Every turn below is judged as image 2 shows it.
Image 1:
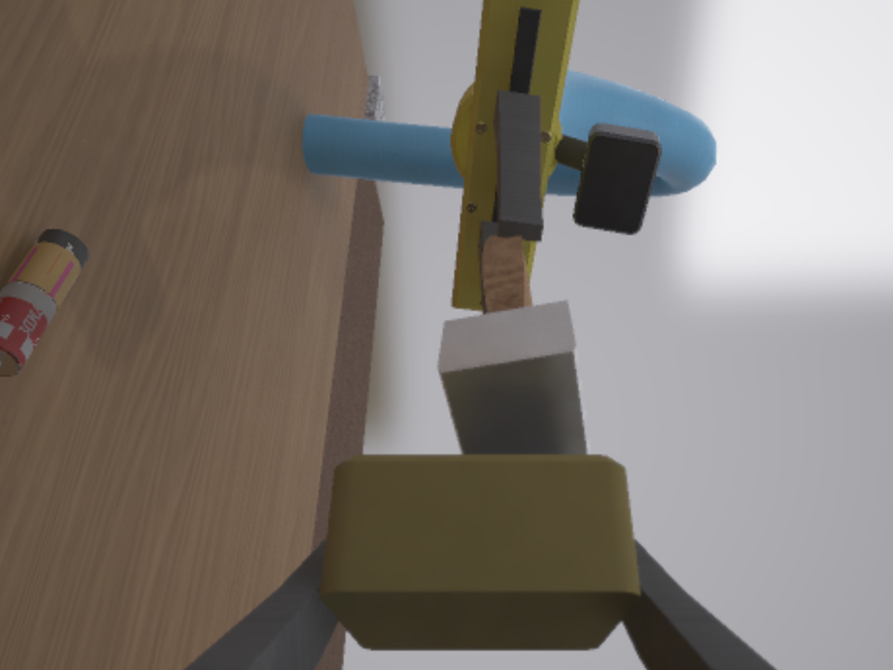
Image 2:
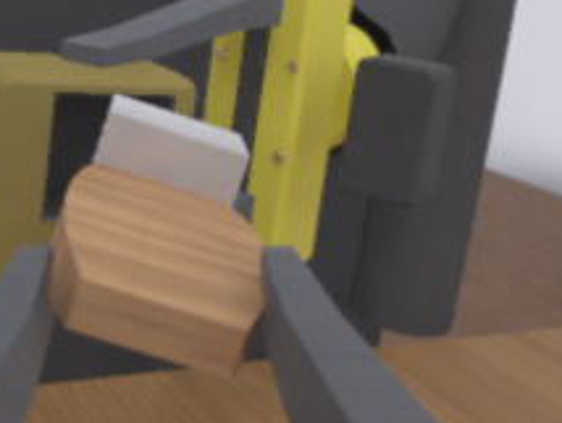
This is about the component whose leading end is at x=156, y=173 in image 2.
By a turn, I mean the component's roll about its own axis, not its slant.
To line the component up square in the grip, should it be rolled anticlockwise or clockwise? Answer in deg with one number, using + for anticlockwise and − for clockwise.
18
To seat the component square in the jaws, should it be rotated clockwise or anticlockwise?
anticlockwise
